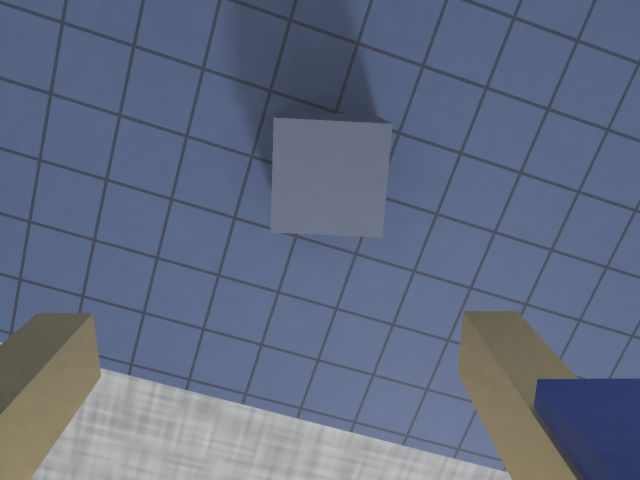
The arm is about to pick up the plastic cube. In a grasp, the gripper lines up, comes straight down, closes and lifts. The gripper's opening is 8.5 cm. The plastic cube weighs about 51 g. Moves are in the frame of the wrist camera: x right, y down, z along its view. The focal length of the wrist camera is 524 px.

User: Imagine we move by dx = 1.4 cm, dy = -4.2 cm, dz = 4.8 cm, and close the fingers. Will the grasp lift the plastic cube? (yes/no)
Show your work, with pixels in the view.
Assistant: Open fingertips: (204, 184) and (464, 184)
Their height above the table: 4.2 cm
Way in: clear.
Between the pads: nothing. They close 0.4 cm short of it.
Answer: no

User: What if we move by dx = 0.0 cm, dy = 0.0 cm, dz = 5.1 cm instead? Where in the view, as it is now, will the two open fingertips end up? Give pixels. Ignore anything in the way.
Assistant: (163, 313) and (418, 312)
